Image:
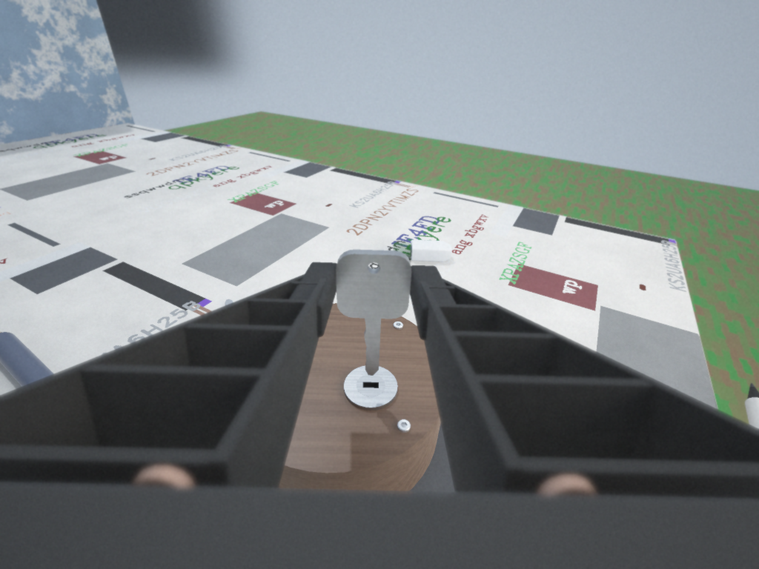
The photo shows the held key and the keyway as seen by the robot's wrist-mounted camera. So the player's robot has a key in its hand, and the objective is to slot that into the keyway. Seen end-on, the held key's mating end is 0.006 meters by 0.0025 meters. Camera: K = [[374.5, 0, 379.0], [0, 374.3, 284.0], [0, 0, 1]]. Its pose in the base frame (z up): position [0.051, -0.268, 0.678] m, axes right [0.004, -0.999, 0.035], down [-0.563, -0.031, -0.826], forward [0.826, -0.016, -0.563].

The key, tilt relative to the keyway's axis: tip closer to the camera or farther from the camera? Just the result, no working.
Closer

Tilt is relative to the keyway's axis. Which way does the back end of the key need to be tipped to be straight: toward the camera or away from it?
The back end needs to be tipped toward the camera.

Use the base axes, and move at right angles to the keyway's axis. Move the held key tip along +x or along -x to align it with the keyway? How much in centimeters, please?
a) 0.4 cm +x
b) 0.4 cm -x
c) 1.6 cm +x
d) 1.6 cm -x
a

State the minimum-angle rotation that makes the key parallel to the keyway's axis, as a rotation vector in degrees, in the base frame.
[0, -5, 0]

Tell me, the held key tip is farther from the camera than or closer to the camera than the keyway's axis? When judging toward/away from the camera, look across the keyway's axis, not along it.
Closer

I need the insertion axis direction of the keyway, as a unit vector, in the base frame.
[0.00, 0.00, -1.00]

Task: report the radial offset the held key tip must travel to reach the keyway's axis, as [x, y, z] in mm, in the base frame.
[4.5, -0.2, 0.0]
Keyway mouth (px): (370, 385)
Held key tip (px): (370, 373)
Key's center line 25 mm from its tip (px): (372, 320)
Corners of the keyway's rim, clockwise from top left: (362, 381), (378, 382), (378, 388), (362, 387)
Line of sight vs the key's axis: 47.0°
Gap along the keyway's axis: 1.2 cm
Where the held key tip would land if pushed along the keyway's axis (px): (370, 393)
